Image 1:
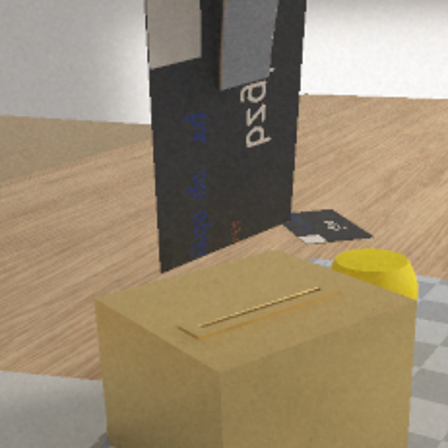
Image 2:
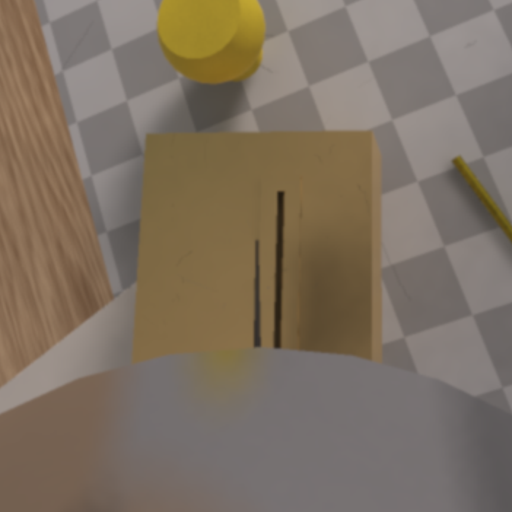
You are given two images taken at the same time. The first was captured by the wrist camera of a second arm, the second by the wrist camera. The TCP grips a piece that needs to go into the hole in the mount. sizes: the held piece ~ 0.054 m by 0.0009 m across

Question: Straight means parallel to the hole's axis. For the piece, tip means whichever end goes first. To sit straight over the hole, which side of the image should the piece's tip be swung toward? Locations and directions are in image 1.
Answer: Right
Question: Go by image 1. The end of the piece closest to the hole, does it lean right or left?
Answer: It leans left.
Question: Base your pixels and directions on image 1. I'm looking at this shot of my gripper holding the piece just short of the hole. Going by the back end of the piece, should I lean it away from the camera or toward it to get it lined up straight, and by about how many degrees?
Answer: Away from the camera, 17°
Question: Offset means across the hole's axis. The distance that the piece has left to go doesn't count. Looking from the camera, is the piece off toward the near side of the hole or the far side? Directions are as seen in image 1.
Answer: Near side
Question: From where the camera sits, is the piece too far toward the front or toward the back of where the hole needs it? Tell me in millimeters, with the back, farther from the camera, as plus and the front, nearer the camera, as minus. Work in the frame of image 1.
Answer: -8.7 mm
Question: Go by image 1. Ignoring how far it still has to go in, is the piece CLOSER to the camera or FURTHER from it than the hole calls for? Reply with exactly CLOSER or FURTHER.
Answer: CLOSER
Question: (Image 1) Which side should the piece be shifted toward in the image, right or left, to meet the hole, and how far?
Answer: Right, 11.9 mm
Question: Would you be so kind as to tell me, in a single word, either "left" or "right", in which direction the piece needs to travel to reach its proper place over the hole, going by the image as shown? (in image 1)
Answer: right
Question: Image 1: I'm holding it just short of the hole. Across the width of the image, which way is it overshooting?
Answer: To the left.
